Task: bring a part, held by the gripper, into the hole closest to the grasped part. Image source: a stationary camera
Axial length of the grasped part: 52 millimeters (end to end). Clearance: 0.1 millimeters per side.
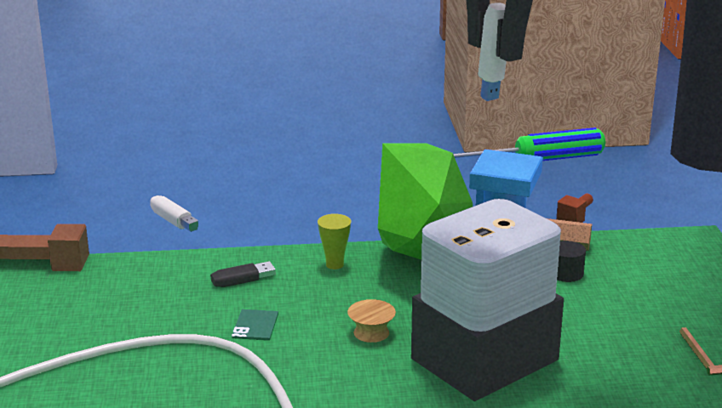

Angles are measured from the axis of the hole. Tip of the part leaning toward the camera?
No
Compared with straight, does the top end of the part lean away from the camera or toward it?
toward
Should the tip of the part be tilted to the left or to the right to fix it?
The tip should be tilted to the right.
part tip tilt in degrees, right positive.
-3
